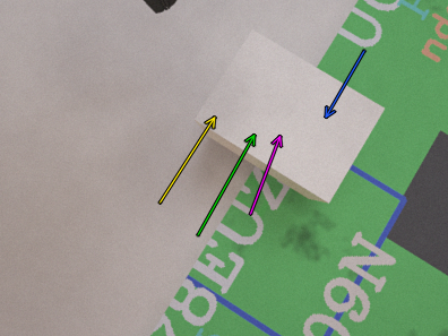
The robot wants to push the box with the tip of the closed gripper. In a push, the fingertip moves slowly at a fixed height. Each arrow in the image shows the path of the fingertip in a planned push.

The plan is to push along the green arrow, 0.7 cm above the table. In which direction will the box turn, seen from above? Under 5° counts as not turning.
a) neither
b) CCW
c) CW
c
